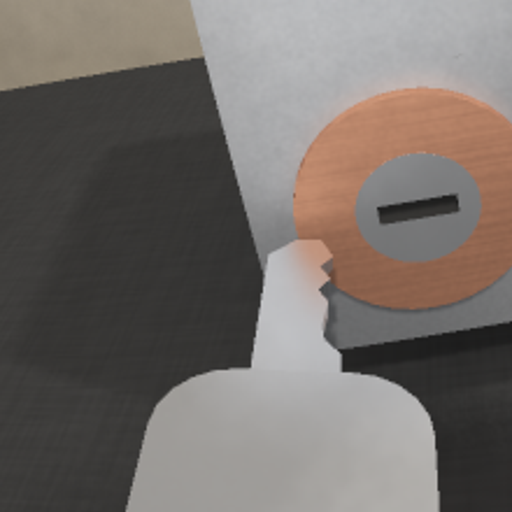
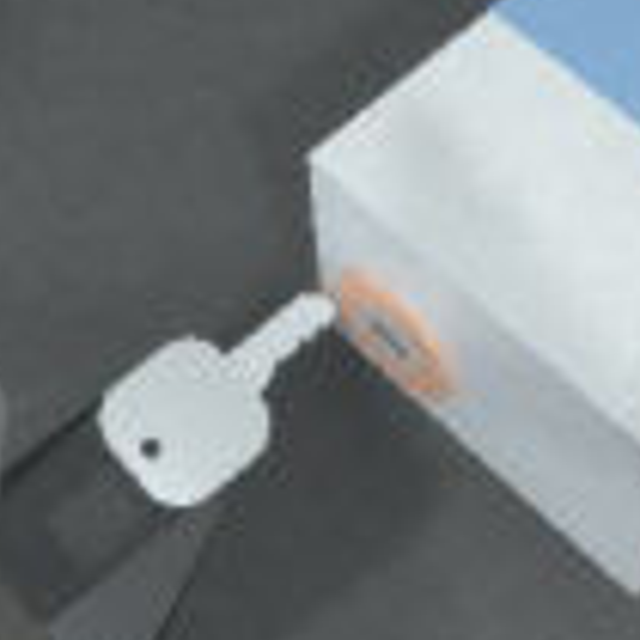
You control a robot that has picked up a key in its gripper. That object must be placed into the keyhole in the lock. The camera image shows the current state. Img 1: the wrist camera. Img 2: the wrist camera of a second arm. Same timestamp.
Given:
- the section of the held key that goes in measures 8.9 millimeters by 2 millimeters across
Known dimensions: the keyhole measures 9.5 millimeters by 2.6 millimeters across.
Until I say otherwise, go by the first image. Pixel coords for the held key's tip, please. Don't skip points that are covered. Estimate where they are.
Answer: (309, 246)
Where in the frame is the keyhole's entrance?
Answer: (418, 209)
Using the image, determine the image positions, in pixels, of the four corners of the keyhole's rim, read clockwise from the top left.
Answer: (376, 206), (457, 193), (459, 211), (380, 225)
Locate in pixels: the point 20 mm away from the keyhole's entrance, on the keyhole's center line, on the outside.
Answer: (436, 313)
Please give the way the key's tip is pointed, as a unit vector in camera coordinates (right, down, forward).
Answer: [0.04, -0.51, 0.86]
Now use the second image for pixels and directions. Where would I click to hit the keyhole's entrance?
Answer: (389, 339)
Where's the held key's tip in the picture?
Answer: (330, 304)
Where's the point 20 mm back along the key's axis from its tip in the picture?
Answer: (246, 372)
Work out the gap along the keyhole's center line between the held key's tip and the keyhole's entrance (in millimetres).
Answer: 2.1
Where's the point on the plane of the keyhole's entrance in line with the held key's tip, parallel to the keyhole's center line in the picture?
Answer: (339, 296)
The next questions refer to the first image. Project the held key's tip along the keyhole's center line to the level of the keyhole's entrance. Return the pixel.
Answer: (309, 236)
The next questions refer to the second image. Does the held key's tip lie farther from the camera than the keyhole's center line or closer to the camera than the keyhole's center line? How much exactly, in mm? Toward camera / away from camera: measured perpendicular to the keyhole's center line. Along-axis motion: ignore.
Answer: 6.1 mm farther
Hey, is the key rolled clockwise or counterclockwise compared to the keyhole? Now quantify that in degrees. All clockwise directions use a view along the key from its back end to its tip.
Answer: 11° clockwise
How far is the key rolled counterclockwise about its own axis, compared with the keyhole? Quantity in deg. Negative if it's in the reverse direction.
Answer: -11
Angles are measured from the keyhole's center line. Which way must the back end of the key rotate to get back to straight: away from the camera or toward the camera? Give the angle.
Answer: Toward the camera, 6°
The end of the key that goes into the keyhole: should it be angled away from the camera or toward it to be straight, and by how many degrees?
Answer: Away from the camera, 6°
